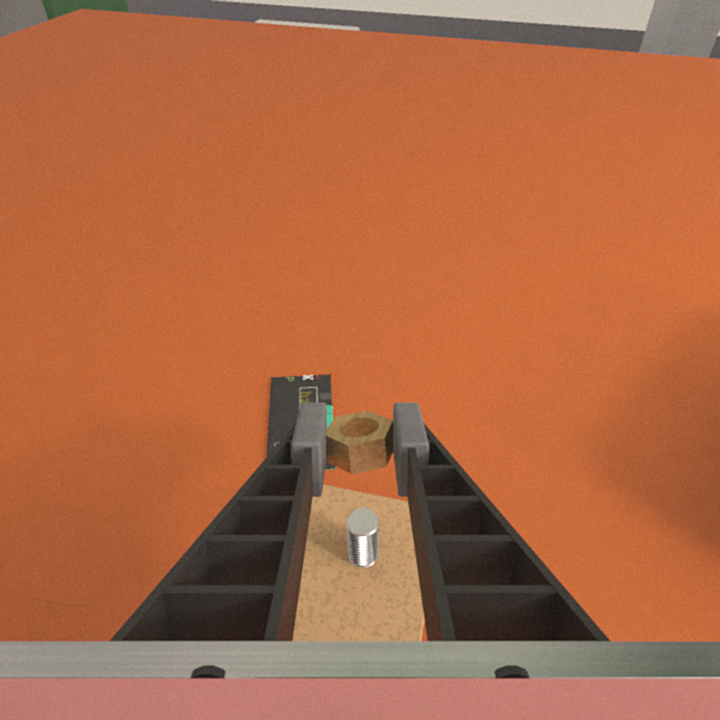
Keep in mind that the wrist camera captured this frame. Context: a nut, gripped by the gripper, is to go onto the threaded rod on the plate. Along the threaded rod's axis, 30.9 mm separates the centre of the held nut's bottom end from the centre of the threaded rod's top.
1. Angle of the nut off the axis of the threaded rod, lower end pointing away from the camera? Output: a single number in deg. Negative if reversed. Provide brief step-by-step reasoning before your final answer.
Lower end at [361, 455]
10 mm back along its center line: [357, 421]
If it were straight, that would be at [361, 431]
The difference has a component of 10.9 px further from the camera
At about 3.03 px/mm, that's 10.9 / 3.03 = 3.6 mm
Its back end leans asin(3.6 / 10) = 21° that way, so its lower end points nearer to the camera
So: -21

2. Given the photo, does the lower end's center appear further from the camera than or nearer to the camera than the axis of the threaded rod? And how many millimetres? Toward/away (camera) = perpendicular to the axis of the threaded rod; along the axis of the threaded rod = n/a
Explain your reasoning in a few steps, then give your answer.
Lower end at [361, 455], threaded rod at [363, 520]
Gap along the axis ≈ 30.9 mm
Pushed straight on, it lands at [361, 519]
Its miss has a component of 1.7 px further from the camera
Scale that way ≈ 2.97 px/mm
Offset = 1.7 / 2.97 = 0.6 mm
So: Further, 0.6 mm
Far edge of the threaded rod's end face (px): [363, 506]
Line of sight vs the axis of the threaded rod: 31°
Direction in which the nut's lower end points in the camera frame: [0.09, 0.92, 0.37]
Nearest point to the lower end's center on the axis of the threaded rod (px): [363, 457]
